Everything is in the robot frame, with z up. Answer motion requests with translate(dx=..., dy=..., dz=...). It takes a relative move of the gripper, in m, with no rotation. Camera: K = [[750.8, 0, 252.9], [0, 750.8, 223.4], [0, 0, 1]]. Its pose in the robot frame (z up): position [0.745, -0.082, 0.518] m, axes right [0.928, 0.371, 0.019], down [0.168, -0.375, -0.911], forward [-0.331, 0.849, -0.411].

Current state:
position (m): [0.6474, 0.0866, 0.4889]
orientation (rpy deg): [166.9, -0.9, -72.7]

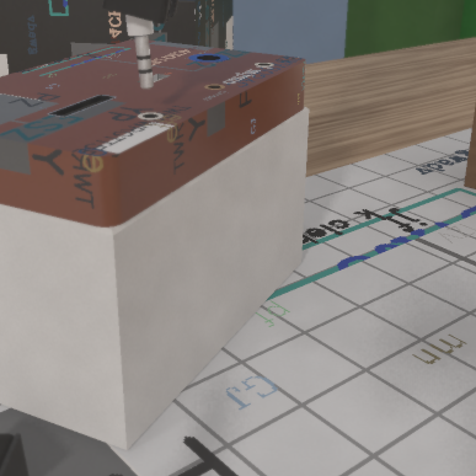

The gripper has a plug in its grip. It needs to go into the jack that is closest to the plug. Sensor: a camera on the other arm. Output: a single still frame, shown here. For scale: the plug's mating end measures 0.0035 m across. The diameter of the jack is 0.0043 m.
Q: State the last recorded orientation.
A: [166.9, -0.9, -72.7]
